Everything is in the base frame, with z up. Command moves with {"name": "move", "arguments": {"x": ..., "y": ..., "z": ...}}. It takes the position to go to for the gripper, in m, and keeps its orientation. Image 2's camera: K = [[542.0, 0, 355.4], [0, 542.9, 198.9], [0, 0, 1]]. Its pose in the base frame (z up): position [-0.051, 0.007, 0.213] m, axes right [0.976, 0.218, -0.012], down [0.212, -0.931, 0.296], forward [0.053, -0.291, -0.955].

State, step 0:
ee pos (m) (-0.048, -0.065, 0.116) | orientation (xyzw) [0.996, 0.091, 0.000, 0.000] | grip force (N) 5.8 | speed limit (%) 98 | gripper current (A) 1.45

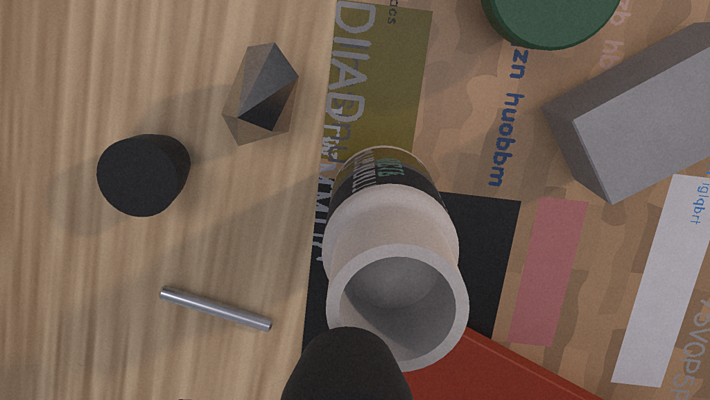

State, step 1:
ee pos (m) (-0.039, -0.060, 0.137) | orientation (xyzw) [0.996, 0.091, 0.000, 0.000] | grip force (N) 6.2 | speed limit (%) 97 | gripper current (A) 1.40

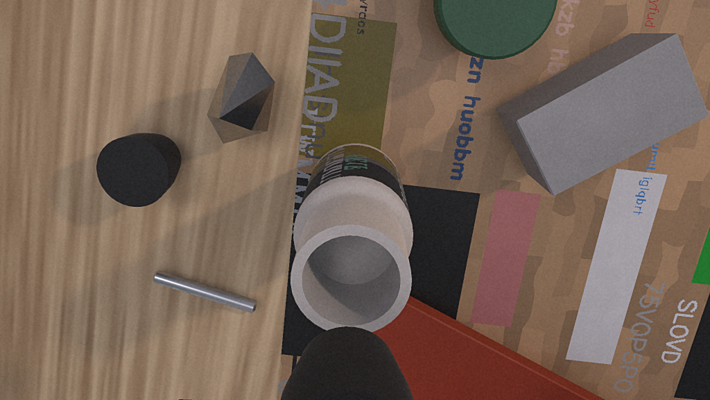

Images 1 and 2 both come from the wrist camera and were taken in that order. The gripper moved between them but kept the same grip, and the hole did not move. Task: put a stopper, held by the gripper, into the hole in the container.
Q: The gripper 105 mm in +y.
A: {"name": "move", "arguments": {"x": -0.039, "y": 0.045, "z": 0.137}}
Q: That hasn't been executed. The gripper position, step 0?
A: (-0.048, -0.065, 0.116)
